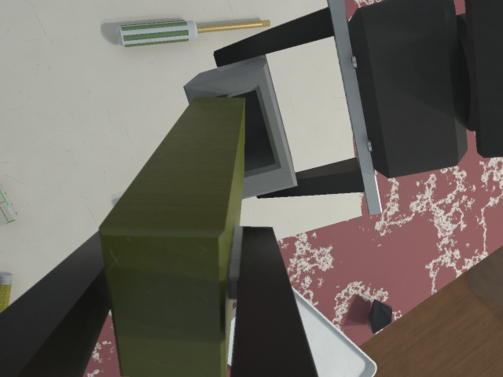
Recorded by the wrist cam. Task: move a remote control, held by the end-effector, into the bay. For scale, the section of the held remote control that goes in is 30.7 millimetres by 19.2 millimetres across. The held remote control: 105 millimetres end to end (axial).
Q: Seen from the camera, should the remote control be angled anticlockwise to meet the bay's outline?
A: Yes
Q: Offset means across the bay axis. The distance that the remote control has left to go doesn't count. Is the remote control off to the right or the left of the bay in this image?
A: The left
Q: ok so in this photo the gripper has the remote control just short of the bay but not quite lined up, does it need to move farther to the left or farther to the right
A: farther to the right
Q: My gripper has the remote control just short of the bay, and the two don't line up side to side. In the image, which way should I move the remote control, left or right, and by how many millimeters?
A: Right, 8.3 mm
